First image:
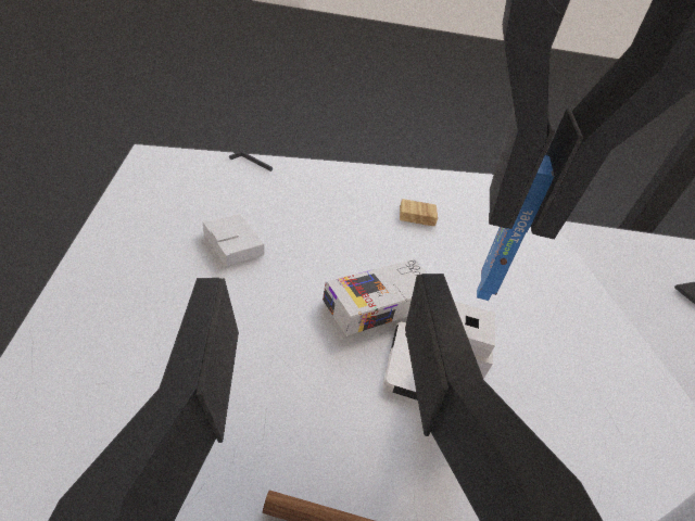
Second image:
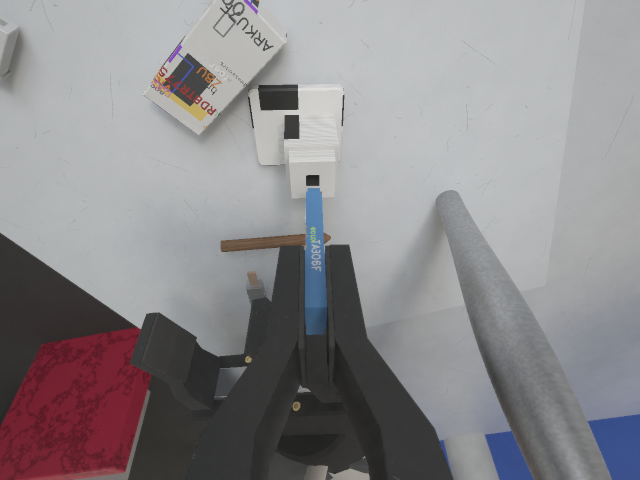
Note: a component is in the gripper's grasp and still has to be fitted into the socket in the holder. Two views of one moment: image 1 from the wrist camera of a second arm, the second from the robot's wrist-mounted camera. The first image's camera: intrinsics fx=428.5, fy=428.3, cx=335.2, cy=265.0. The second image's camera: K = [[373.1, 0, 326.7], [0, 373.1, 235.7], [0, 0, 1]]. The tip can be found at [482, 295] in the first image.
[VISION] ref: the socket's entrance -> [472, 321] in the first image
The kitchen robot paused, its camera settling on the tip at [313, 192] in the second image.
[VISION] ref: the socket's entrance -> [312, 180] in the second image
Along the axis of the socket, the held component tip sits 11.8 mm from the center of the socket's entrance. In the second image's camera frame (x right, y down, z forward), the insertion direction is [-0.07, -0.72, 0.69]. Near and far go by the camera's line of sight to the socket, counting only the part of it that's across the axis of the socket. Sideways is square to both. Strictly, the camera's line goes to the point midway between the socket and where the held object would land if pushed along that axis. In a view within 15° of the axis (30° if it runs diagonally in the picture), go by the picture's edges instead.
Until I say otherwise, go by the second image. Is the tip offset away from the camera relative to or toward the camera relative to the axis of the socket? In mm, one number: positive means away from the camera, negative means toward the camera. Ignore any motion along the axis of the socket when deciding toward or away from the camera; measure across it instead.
-3

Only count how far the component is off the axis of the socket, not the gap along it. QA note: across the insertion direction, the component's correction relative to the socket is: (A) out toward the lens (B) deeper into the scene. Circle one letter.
B

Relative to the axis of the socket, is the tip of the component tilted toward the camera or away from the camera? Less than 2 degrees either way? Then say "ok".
ok

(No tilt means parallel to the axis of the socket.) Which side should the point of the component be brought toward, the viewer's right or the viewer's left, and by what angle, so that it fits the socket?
The viewer's left, 2°

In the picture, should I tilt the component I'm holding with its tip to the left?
Yes
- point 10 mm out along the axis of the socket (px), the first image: [480, 304]
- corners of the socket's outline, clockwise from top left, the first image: [465, 315], [478, 319], [478, 328], [465, 324]
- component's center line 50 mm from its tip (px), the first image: [533, 181]
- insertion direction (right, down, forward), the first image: [-0.13, 0.75, 0.65]
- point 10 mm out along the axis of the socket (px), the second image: [313, 196]
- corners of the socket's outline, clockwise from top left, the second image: [306, 175], [319, 175], [319, 185], [306, 186]
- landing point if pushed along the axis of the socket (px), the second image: [312, 174]
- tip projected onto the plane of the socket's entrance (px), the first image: [472, 316]

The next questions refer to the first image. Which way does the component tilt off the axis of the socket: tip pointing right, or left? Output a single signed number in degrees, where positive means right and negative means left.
+2
